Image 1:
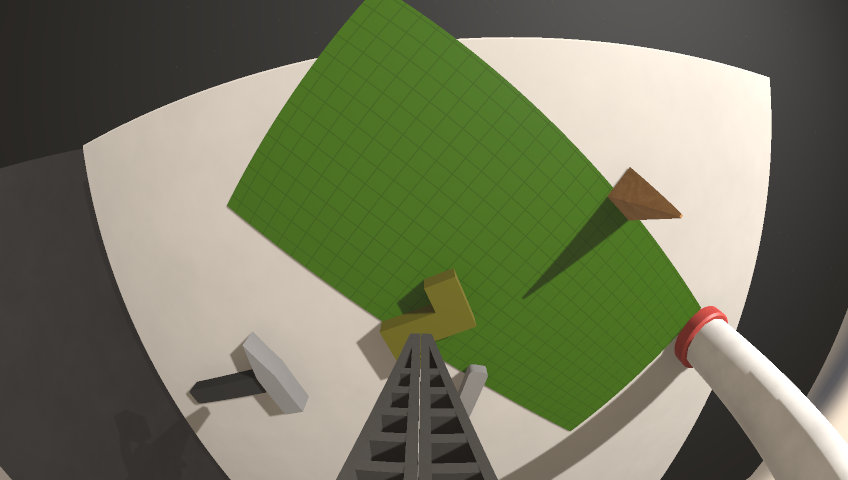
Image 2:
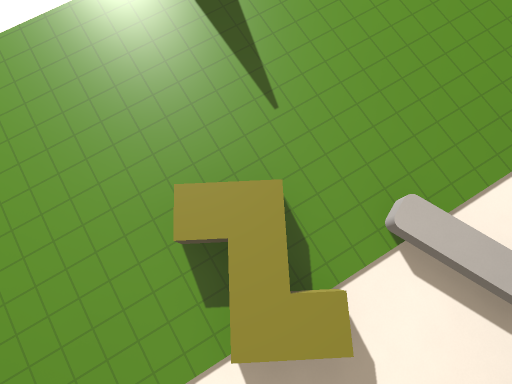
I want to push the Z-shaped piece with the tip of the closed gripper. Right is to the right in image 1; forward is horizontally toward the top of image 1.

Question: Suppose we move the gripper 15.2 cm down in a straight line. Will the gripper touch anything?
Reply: No
